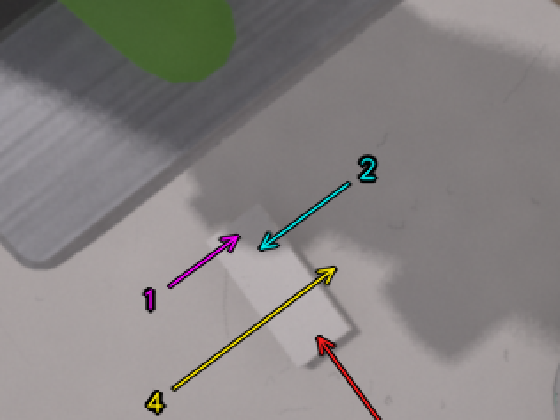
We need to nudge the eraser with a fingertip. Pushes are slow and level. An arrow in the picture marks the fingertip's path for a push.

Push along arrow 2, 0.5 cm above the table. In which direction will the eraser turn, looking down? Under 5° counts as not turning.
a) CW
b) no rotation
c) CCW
c
